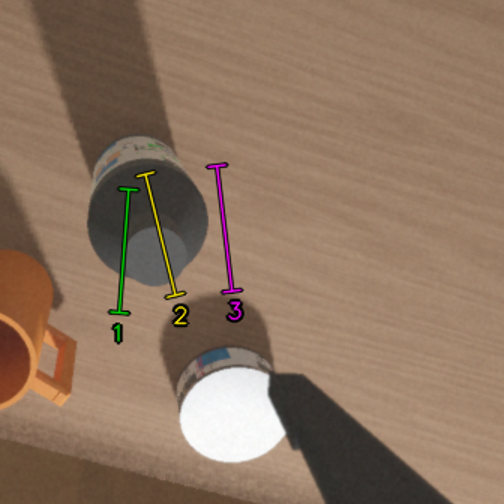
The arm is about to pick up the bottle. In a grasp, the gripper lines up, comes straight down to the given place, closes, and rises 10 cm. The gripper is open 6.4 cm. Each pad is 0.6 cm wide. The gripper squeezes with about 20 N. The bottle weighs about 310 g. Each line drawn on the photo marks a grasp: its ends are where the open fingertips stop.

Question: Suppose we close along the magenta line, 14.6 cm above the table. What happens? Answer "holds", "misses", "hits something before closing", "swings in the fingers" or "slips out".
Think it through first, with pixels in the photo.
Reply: Open fingertips: (216, 165) and (232, 291)
Way in: clear.
Between the pads: nothing. They close 1.9 cm to the side of it.
Answer: misses
